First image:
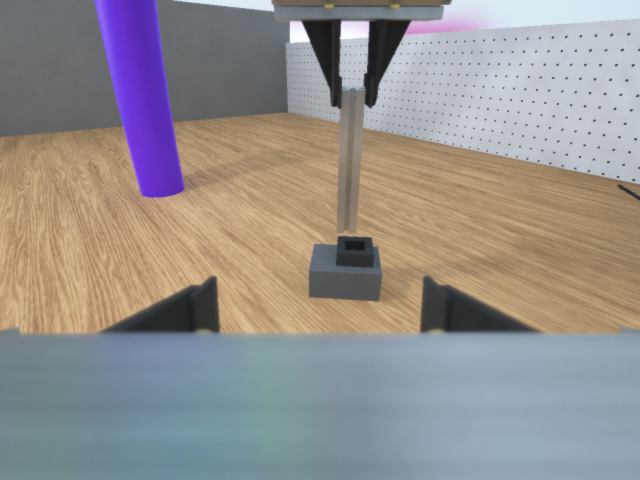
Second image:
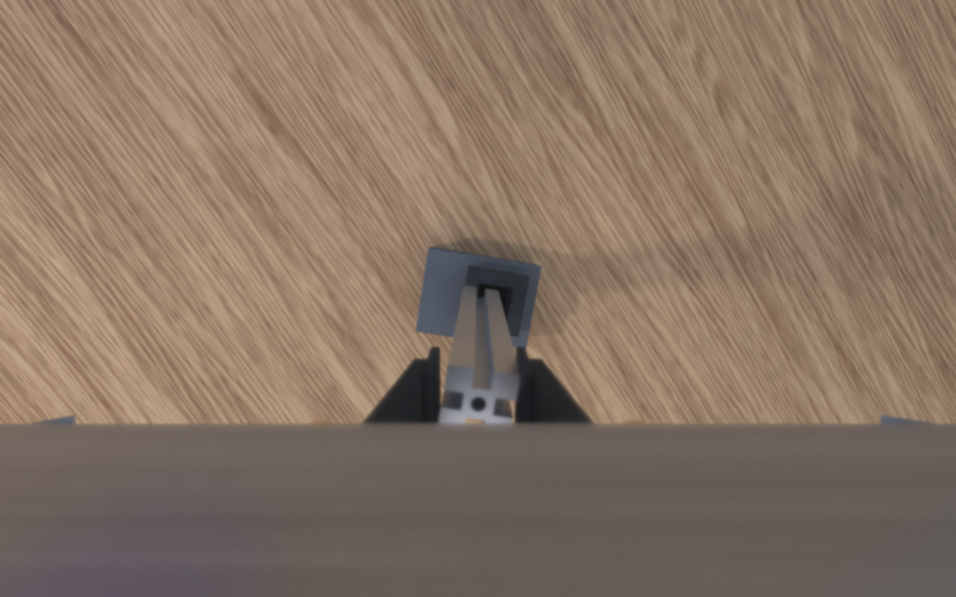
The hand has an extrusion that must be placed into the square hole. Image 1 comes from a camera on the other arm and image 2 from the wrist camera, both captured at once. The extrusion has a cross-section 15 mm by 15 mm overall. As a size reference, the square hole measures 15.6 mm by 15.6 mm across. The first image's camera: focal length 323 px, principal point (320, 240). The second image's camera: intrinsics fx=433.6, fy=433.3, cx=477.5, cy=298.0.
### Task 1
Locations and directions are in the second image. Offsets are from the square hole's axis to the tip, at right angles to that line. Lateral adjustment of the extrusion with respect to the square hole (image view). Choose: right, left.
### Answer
Right
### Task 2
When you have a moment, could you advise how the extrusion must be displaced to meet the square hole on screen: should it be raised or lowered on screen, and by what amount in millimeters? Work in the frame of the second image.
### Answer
Lowered, 1 mm
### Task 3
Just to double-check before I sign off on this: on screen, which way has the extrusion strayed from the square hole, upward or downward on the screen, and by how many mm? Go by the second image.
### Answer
Upward, 1 mm
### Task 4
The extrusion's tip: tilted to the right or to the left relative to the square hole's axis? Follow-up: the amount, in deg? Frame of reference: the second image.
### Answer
right, 1.1°
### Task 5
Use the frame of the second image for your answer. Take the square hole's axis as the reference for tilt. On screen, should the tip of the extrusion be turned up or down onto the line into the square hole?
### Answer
down
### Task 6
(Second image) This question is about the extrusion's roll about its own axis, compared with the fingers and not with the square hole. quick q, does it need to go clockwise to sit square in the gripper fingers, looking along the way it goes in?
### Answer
no
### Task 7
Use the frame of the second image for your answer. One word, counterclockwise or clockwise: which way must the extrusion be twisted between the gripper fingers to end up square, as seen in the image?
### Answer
counterclockwise
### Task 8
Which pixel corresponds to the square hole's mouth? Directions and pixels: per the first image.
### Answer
(355, 244)
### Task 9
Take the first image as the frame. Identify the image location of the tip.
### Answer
(346, 228)
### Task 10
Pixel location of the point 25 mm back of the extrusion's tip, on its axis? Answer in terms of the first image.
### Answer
(347, 199)
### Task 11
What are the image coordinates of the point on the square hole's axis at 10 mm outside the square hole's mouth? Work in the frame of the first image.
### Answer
(355, 233)
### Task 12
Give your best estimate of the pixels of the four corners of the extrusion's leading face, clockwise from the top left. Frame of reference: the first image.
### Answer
(337, 223), (355, 224), (356, 233), (336, 232)
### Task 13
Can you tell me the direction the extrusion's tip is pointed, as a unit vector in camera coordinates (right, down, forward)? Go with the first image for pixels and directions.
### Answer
[0.00, 0.85, 0.53]
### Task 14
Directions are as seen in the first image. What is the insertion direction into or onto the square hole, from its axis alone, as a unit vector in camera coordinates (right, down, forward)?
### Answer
[-0.01, 0.88, 0.48]
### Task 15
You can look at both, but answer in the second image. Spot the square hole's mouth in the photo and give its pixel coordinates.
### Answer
(493, 302)
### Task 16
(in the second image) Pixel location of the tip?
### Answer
(478, 304)
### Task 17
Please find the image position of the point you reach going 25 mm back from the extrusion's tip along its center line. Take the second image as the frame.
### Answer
(478, 318)
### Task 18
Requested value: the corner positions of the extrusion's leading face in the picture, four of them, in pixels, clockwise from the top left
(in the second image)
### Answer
(463, 285), (498, 290), (492, 324), (458, 318)
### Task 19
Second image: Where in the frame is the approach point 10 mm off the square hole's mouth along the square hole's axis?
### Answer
(495, 305)
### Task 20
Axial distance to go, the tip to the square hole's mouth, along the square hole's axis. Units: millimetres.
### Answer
14 mm
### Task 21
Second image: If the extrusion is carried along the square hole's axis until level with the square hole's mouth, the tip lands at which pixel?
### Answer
(477, 300)
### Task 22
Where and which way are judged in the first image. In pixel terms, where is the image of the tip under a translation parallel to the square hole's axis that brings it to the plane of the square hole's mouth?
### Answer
(345, 244)
